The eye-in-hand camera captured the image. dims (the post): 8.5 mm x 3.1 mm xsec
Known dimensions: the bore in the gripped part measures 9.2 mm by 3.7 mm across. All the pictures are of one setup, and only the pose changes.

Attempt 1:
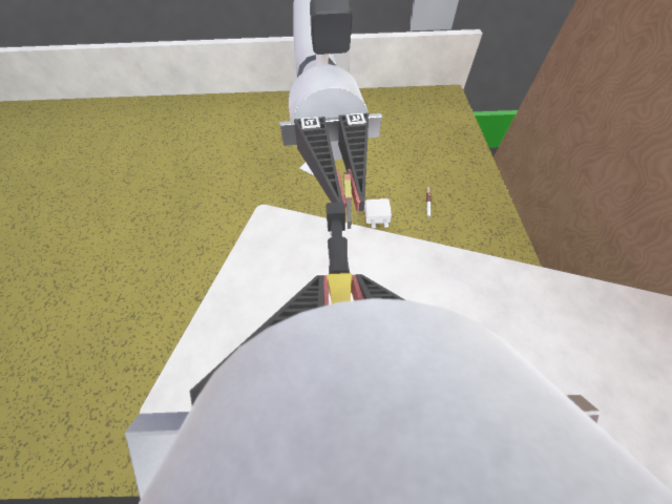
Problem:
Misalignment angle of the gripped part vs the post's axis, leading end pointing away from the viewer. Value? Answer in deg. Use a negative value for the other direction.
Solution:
2
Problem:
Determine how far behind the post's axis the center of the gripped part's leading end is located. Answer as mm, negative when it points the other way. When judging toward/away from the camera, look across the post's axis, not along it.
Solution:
-19.5
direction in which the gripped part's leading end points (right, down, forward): [-0.04, -0.80, 0.60]

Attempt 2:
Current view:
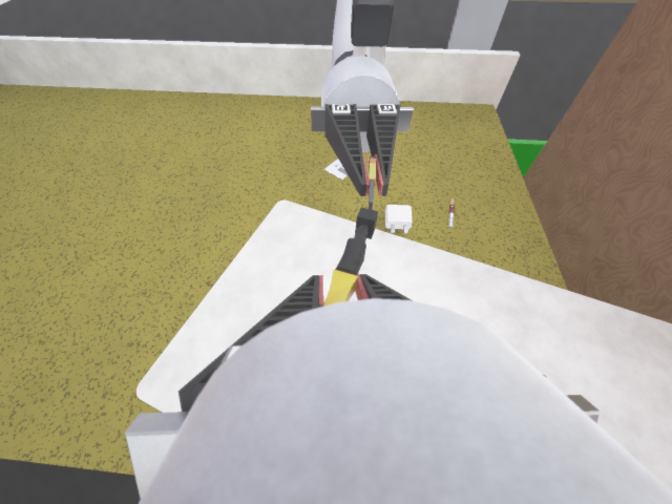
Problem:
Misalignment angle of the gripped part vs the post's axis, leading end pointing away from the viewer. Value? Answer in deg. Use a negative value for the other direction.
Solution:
3
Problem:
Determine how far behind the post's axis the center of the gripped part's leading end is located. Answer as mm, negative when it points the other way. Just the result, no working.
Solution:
-0.3
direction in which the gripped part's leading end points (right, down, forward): [0.31, -0.71, 0.63]

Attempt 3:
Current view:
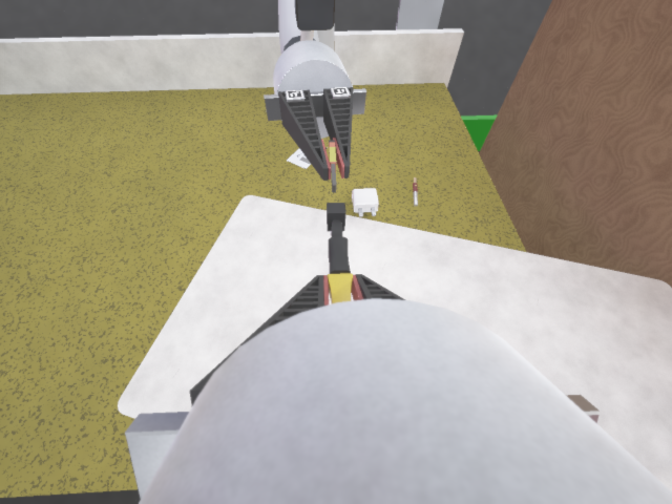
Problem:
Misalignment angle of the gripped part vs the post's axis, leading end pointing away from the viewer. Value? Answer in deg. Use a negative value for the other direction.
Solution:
0
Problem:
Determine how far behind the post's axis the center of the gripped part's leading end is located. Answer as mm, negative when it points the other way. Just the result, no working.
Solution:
0.0
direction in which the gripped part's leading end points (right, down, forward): [-0.04, -0.80, 0.60]

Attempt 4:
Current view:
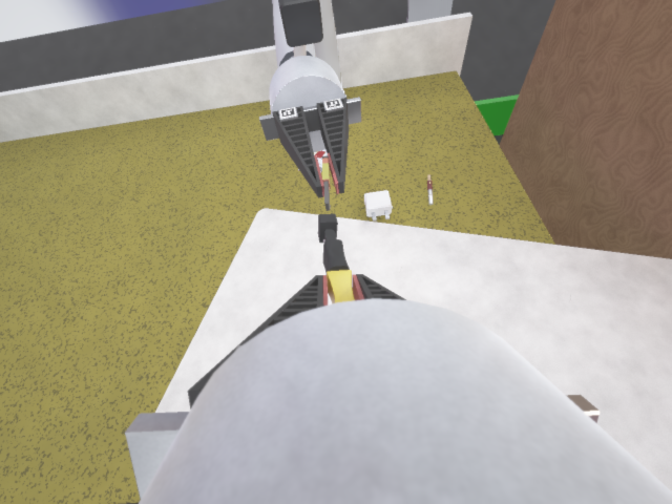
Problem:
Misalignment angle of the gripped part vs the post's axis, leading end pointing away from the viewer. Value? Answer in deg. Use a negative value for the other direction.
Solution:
12
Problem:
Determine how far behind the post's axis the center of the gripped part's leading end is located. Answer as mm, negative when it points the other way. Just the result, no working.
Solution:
4.6
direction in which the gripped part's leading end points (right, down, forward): [-0.15, -0.65, 0.75]

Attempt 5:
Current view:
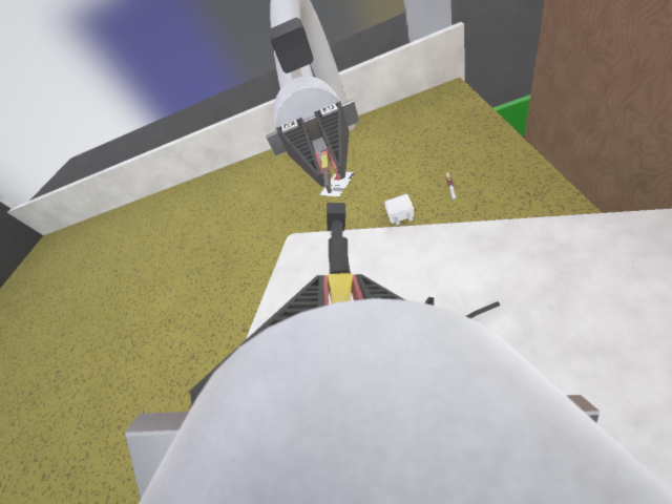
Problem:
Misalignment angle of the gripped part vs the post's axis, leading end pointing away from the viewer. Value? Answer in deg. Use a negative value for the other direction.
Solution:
-8
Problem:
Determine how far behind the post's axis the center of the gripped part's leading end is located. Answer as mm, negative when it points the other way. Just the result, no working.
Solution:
-0.8
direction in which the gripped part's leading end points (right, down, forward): [-0.04, -0.80, 0.60]
